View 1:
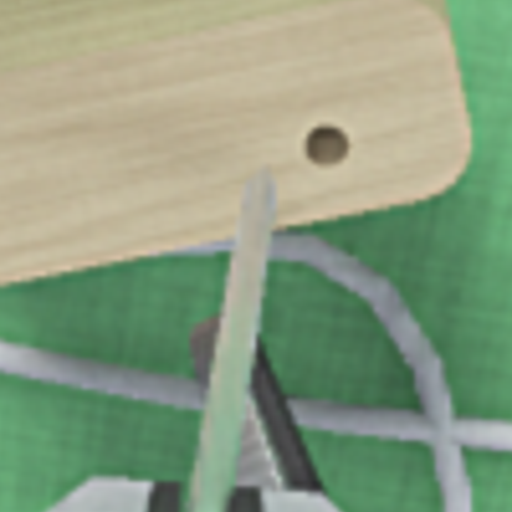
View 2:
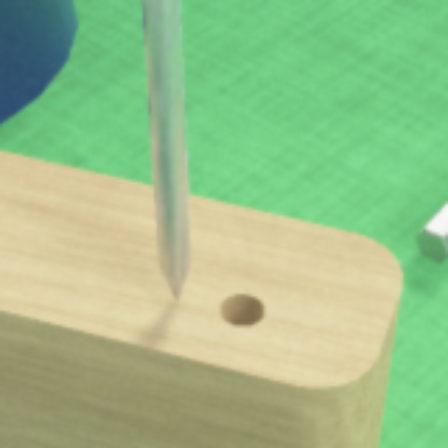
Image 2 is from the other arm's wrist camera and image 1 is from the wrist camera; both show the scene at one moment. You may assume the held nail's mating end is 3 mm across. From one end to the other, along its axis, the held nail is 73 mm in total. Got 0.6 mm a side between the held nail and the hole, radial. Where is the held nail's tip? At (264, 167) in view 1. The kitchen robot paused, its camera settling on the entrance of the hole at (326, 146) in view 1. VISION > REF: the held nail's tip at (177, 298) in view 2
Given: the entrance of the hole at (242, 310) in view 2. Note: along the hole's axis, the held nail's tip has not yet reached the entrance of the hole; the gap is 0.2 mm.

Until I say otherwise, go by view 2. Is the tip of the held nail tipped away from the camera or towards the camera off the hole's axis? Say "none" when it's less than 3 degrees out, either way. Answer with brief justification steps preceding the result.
If it were straight, the held nail would be seen about 45° from end-on
It's seen about 47° from end-on
Its back end leans 47 - 45 = 2° away from the camera, so its tip points towards the camera
Answer: none
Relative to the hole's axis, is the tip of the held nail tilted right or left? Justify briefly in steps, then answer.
Tip at (177, 298)
30 mm back along its center line: (161, 18)
If it were straight, that would be at (179, 24)
The difference has a component of 18.1 px left
At about 12.77 px/mm, that's 18.1 / 12.77 = 1.4 mm
Its back end leans asin(1.4 / 30) = 3° that way, so its tip points right
Answer: Right
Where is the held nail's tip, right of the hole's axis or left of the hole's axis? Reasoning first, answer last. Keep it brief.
Tip at (177, 298), hole at (242, 310)
Gap along the axis ≈ 0.2 mm
Pushed straight in, it lands at (177, 300)
Its miss has a component of 65.2 px left
Scale that way ≈ 10.95 px/mm
Offset = 65.2 / 10.95 = 6.0 mm
Answer: Left
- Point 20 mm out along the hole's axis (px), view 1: (329, 251)
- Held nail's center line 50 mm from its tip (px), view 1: (212, 490)
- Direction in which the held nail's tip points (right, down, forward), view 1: [0.08, -0.37, 0.93]
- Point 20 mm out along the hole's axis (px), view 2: (250, 137)
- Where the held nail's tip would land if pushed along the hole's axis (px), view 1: (264, 166)
